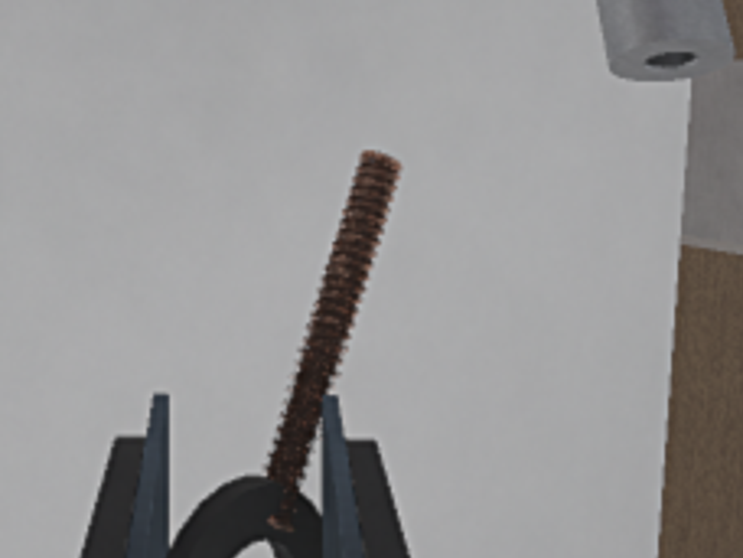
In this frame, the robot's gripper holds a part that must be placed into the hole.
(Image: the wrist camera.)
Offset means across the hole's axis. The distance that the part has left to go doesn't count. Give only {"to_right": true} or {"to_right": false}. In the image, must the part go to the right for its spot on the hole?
{"to_right": true}
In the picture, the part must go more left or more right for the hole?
More right
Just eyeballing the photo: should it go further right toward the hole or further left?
It should go further right.
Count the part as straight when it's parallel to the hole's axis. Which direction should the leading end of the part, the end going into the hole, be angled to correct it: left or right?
left
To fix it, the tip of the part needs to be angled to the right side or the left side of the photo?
It needs to be angled to the left side.
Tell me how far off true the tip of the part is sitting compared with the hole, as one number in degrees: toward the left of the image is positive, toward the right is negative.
-21°
